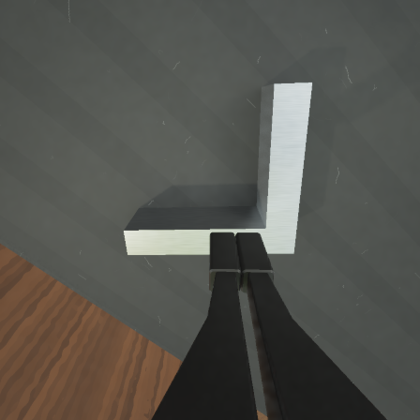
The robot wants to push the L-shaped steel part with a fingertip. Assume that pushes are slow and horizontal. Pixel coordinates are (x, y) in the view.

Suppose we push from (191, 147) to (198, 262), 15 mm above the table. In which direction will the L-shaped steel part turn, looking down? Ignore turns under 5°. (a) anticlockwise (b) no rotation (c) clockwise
a

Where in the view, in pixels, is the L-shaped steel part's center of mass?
(237, 199)

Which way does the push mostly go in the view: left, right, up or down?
down
